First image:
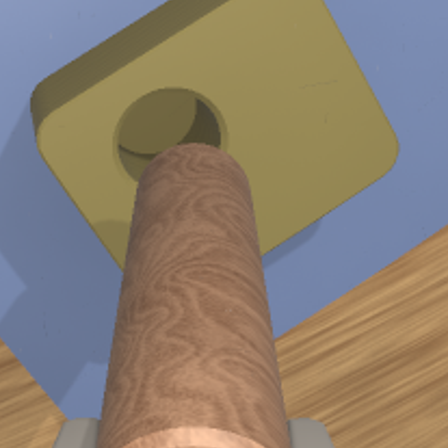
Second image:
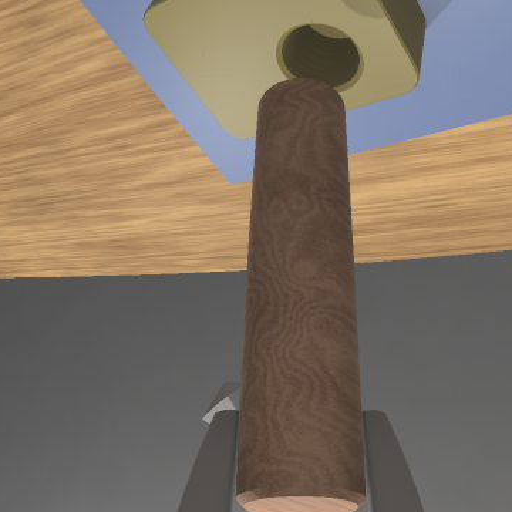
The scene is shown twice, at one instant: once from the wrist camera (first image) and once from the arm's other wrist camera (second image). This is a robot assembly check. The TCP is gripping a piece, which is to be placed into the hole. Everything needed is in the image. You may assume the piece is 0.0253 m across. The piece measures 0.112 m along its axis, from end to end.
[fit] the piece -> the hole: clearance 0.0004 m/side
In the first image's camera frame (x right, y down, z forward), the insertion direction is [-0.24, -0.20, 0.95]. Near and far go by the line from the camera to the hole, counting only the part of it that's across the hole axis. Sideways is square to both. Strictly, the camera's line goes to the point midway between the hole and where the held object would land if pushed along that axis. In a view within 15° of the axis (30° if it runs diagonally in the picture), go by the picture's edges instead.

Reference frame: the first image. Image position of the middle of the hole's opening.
(170,144)
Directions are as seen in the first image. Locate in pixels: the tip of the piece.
(193,195)
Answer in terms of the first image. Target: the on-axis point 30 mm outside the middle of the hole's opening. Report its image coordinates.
(196,187)
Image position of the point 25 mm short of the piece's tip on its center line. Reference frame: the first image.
(193,239)
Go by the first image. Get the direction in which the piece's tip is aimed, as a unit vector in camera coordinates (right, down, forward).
[-0.03, -0.19, 0.98]
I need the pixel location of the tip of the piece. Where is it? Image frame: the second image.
(301,107)
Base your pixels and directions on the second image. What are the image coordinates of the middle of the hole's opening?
(319,59)
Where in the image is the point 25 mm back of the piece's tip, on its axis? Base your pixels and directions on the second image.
(301,171)
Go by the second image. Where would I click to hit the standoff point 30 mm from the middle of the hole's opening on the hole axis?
(299,121)
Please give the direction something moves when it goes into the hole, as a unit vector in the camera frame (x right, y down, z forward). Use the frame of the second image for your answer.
[0.19, -0.70, 0.69]
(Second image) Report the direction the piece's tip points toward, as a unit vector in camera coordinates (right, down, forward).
[-0.01, -0.73, 0.68]
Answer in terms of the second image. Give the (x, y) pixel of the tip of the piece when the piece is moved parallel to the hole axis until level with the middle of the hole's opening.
(319,52)
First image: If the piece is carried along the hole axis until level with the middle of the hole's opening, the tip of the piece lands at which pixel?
(170,155)
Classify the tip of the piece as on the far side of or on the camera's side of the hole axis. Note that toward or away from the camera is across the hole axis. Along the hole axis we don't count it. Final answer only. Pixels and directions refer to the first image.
far side
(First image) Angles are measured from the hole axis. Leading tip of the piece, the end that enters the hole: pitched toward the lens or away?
Away
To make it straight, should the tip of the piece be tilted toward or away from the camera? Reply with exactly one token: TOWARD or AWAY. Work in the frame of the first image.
TOWARD
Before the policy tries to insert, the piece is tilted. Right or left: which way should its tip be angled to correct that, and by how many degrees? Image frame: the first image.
Left, 10.1 degrees
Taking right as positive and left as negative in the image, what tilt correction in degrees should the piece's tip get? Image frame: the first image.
-10.1°
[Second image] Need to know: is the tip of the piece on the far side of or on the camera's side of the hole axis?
camera's side
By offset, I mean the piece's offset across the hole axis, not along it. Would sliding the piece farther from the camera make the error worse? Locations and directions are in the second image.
No
